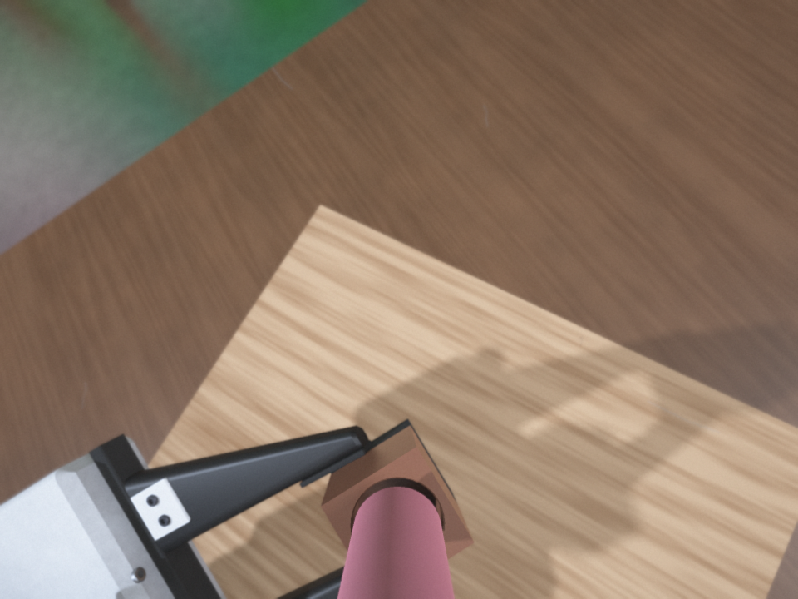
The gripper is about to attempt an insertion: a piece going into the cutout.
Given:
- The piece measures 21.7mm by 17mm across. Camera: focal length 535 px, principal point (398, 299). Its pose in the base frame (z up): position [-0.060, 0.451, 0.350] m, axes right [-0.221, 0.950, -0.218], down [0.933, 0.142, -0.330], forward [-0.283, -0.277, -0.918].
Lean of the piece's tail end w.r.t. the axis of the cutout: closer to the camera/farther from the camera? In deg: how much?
1° farther
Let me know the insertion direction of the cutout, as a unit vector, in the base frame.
[-0.24, -0.31, -0.92]
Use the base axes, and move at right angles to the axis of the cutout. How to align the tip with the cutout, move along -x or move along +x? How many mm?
2 mm +x
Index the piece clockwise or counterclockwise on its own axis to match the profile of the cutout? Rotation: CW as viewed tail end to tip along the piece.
Counterclockwise
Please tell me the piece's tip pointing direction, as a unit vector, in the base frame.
[-0.27, -0.27, -0.92]
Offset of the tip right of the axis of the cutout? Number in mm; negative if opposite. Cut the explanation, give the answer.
0
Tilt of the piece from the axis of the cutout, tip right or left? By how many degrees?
3° right
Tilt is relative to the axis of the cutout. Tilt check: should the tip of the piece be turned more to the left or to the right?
left
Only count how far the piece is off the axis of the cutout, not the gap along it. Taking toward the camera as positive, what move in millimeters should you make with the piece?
-2 mm
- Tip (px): (397, 531)
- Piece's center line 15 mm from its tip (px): (396, 560)
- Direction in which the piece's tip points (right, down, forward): [0.01, 0.01, 1.00]
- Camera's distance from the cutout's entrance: 15.3 cm
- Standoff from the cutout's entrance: 10 mm
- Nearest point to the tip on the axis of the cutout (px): (399, 540)
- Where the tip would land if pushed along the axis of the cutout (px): (396, 516)
